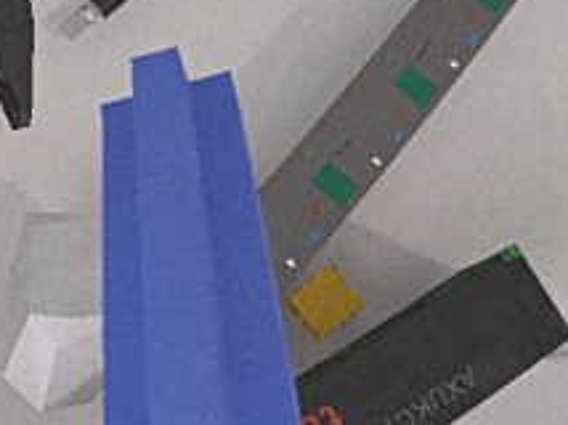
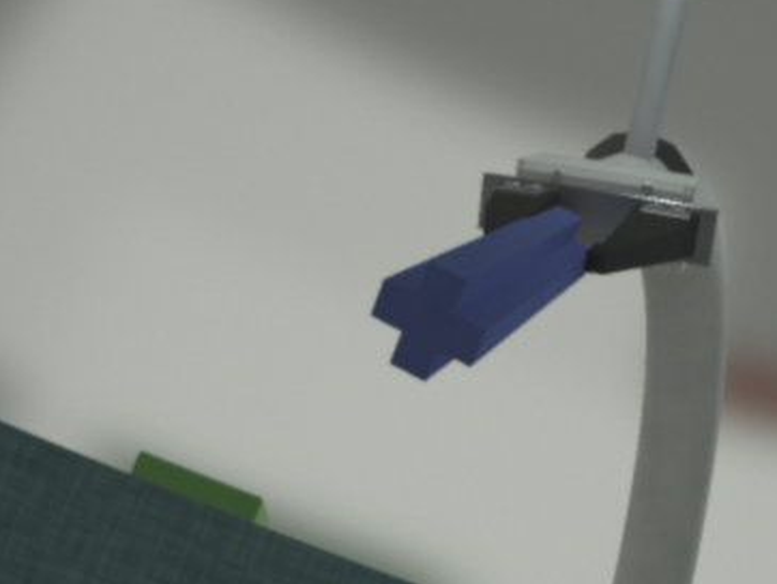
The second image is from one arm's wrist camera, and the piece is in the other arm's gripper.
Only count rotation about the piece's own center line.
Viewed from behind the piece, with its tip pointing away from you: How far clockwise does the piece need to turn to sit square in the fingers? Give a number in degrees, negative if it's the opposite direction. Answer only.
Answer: +17

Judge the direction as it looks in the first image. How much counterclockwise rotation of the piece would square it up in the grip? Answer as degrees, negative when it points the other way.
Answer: -17

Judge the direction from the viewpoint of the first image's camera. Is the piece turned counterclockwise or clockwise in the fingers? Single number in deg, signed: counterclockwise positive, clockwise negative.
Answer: +17

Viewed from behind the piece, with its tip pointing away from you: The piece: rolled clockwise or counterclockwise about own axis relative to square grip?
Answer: Counterclockwise
